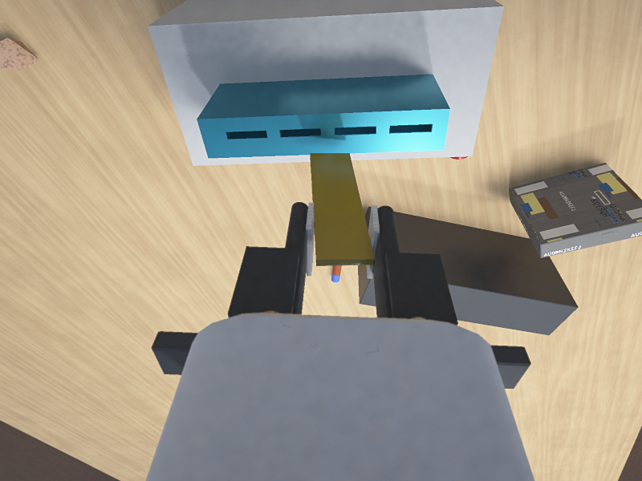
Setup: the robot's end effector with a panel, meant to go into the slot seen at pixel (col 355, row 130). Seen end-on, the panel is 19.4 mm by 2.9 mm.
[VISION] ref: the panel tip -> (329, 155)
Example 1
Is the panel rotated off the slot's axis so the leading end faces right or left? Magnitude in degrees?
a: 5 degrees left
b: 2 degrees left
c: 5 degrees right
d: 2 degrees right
a

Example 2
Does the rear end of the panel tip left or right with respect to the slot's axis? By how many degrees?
Right, 5 degrees

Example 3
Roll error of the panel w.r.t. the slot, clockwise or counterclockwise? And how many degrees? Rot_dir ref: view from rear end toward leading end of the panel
Clockwise, 5 degrees

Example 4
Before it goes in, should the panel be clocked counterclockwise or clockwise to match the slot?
counterclockwise

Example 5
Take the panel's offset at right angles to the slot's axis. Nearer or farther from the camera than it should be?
farther

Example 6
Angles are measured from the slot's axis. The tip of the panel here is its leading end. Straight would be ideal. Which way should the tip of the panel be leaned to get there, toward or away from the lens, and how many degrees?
Toward the lens, 3°

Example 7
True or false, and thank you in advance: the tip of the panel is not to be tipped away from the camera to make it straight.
True
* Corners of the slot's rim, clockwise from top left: (334, 128), (376, 126), (375, 133), (334, 135)
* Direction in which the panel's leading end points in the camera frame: [-0.07, -0.63, 0.77]
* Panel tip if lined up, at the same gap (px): (355, 139)
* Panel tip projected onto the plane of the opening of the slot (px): (330, 146)
